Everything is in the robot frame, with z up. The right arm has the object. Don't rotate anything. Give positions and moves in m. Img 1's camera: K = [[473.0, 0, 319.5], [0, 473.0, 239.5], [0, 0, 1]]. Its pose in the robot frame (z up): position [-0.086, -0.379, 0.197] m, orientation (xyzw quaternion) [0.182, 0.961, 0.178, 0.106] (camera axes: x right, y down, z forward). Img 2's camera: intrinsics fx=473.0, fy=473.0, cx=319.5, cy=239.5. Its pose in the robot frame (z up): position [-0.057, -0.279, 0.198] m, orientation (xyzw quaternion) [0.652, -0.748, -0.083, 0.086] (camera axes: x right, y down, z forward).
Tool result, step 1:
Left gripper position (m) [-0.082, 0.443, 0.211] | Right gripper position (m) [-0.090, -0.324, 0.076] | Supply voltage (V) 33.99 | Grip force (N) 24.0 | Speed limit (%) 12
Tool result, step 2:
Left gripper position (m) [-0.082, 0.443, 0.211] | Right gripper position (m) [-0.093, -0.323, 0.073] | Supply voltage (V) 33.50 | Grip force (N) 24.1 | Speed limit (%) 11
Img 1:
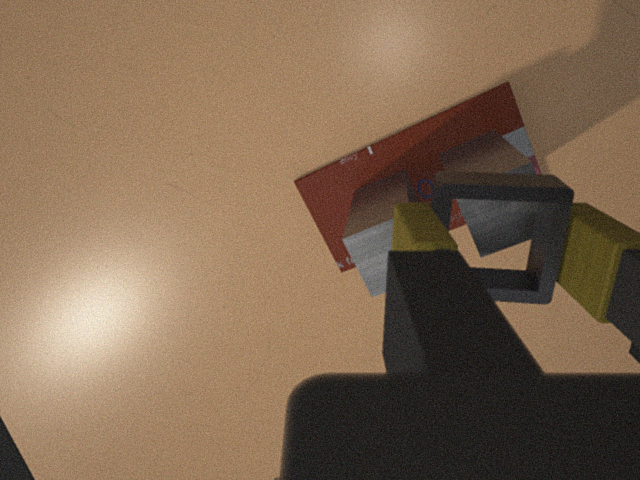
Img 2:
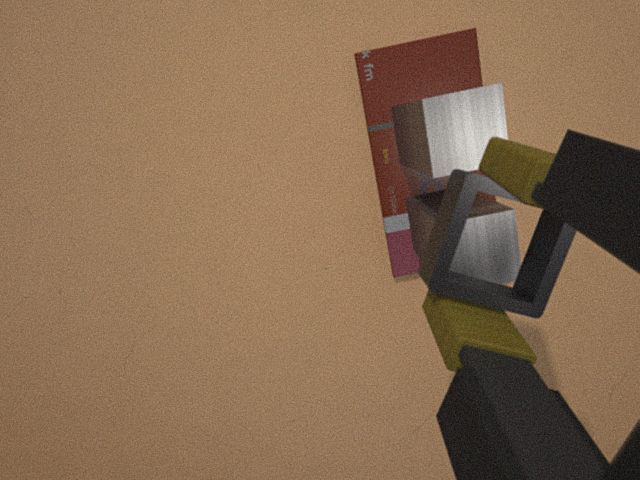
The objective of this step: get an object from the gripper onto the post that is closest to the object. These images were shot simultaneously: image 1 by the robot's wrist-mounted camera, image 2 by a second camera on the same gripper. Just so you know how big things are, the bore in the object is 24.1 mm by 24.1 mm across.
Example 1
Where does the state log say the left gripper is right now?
[-0.082, 0.443, 0.211]
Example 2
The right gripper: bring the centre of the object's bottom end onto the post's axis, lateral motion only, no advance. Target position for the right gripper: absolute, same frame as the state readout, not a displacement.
[-0.099, -0.323, 0.073]
